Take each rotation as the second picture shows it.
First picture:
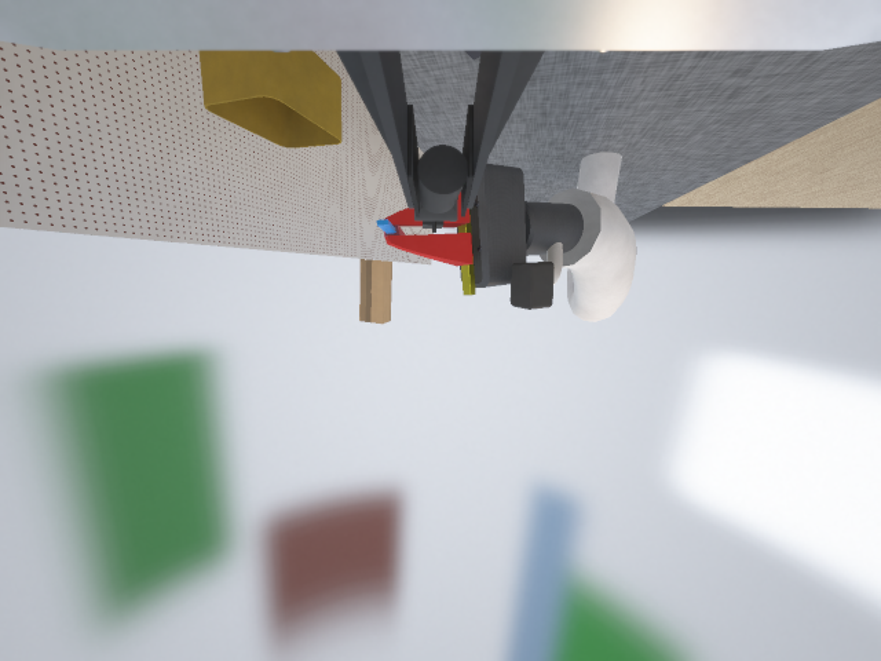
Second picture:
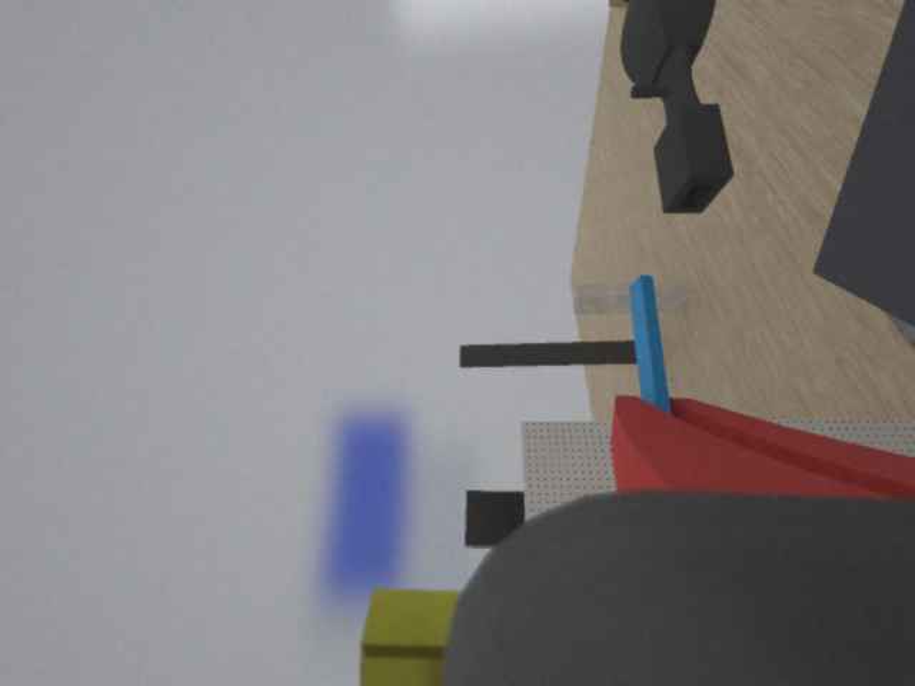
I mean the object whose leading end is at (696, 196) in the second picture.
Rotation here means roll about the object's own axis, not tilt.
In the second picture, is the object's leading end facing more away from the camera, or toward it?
toward
